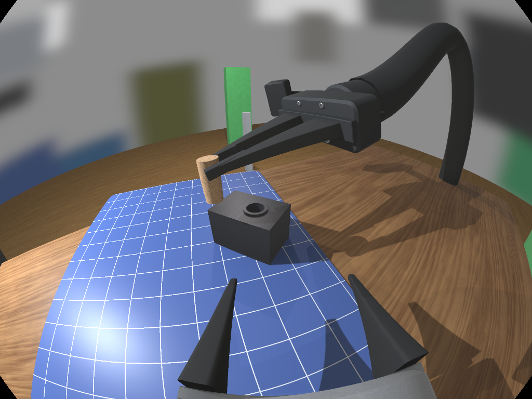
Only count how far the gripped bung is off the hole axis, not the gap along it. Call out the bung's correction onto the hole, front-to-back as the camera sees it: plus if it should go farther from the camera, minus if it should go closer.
+11.8 mm

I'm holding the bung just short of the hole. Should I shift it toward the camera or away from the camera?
I should shift it away from the camera.

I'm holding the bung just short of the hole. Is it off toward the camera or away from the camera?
It's off toward the camera.

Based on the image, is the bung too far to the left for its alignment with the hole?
Yes

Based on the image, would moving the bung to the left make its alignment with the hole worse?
Yes

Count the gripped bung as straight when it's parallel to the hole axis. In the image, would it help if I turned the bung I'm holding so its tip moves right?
No

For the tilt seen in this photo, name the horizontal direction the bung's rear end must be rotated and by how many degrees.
Right, 3°

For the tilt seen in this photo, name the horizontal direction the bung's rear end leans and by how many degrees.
Left, 3°
